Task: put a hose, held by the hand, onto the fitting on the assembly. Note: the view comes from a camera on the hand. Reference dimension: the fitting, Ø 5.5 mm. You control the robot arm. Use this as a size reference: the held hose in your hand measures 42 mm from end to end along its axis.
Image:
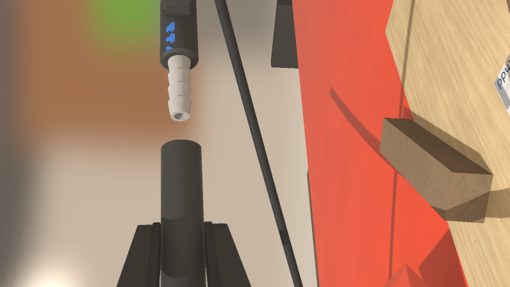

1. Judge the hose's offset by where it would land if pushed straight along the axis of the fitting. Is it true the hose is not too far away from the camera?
No
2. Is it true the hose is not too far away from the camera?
No
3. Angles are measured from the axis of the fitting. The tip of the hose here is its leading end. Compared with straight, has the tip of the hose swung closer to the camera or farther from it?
closer
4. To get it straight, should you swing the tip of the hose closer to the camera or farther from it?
farther
